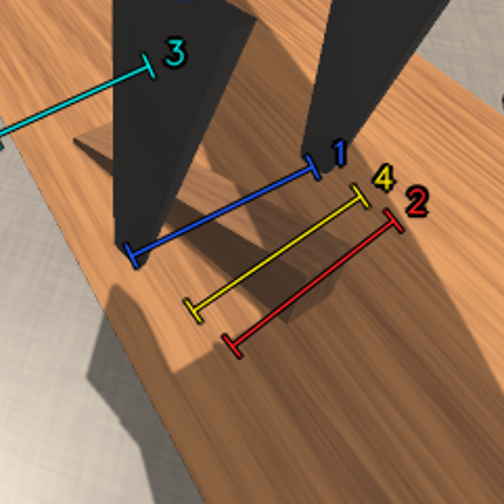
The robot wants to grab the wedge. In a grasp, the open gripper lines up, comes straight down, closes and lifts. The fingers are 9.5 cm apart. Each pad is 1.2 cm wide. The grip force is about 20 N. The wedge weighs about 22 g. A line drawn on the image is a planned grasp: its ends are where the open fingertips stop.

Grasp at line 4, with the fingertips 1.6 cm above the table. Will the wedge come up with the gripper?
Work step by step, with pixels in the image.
Open fingertips: (193, 311) and (360, 196)
Way in: clear.
The fingers overlap it by 0.6 cm from their tips.
Width at the pads: 2.4 cm
Once gripped, the pads press on it head-on.
Weight: about 22 g
Center of mass: (221, 218), 2.6 cm horizontally from the middle of where it's gripped
The pads can hold that.
Answer: Yes.
